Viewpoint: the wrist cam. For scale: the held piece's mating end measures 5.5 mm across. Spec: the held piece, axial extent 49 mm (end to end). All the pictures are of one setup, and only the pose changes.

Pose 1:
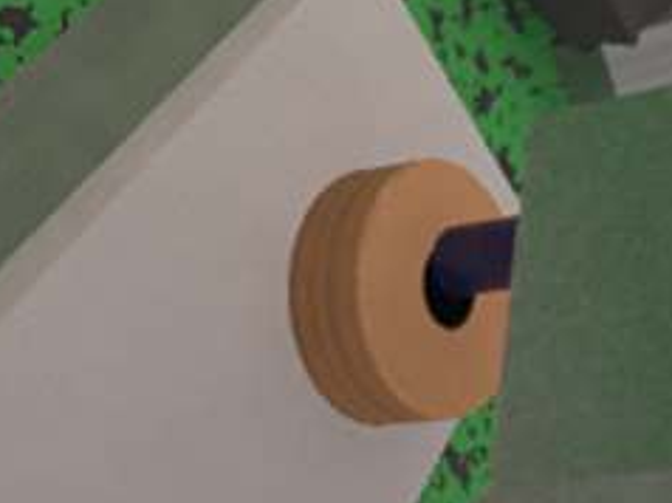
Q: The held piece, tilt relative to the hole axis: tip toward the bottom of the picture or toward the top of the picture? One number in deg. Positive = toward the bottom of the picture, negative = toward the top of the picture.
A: 1.4

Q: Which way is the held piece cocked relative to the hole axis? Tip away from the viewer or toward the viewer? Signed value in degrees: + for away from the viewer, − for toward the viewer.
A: 0.7

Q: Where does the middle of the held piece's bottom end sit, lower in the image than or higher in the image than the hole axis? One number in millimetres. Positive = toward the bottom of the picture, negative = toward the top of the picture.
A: -1.8

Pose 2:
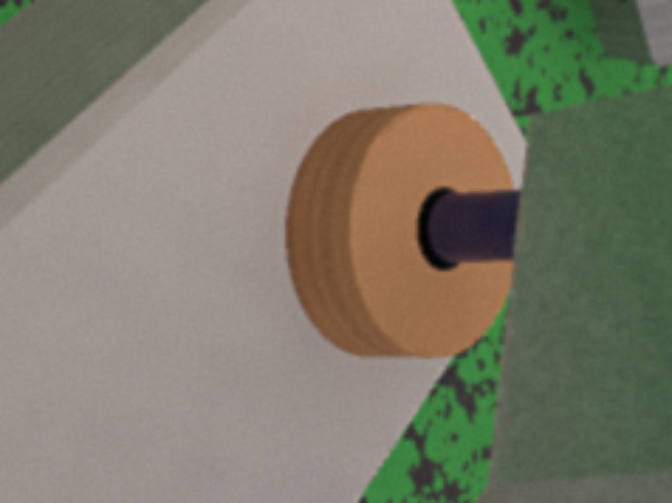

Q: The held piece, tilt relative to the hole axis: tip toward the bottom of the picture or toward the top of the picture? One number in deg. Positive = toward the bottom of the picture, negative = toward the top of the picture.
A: 0.0

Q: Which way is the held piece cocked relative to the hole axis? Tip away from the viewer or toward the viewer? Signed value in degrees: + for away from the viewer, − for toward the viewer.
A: 0.0

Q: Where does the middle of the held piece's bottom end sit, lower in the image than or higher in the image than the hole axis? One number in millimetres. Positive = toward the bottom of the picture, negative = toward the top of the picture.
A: -0.1

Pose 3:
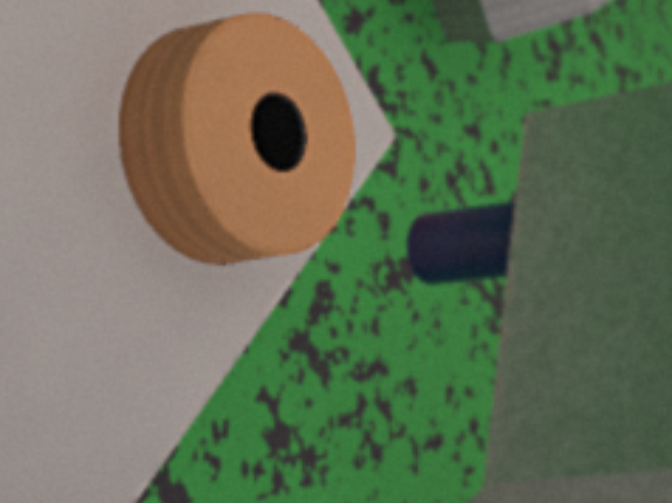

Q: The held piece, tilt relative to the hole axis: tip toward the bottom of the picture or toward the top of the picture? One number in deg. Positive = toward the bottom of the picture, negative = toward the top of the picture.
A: -1.5

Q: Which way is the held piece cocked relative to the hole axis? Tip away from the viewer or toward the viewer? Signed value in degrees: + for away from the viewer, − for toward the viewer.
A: -3.3

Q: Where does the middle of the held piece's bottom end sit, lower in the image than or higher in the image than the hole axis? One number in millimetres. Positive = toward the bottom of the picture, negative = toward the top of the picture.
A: 10.9

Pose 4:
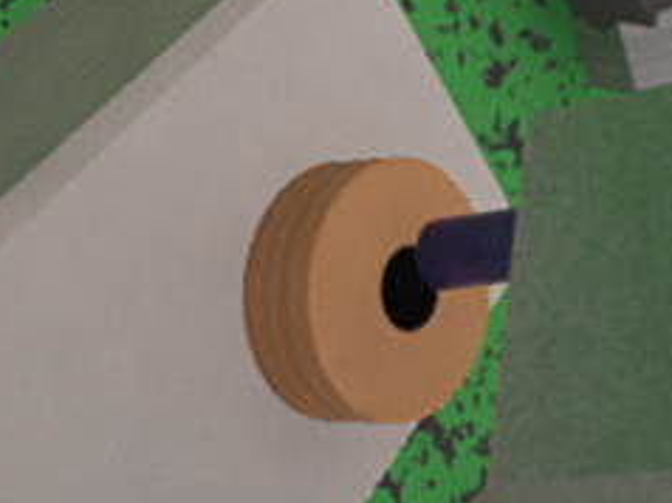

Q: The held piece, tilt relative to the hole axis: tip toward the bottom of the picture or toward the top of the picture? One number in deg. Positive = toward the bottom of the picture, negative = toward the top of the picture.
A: 5.3

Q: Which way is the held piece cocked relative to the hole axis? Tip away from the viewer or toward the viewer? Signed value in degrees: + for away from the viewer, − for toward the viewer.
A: -6.0

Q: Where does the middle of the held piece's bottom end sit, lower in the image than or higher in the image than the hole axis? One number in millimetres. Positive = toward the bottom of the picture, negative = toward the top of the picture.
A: -2.4

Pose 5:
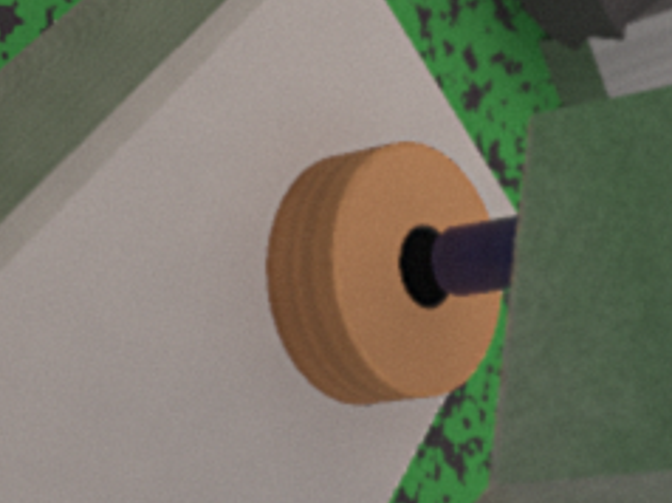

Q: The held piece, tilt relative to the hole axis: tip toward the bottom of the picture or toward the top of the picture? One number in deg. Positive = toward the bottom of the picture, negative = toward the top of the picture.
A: 0.0

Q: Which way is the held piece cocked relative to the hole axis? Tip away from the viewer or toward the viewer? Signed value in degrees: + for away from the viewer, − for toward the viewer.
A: 0.0

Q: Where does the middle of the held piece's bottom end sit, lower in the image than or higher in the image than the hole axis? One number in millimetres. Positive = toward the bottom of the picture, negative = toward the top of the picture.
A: 0.0

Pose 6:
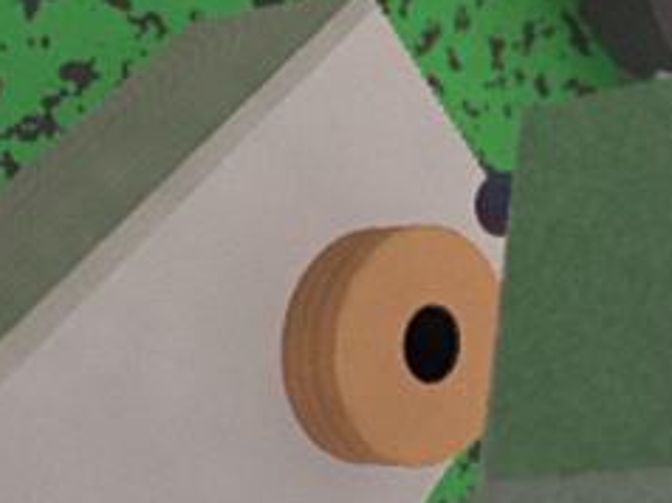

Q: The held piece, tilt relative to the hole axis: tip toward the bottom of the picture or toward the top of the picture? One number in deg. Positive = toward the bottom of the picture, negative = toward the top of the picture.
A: -6.1

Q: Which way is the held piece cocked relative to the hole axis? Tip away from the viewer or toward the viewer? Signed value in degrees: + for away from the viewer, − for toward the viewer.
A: 7.8

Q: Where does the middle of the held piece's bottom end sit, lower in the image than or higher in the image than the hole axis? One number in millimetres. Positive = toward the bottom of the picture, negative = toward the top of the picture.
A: -11.3
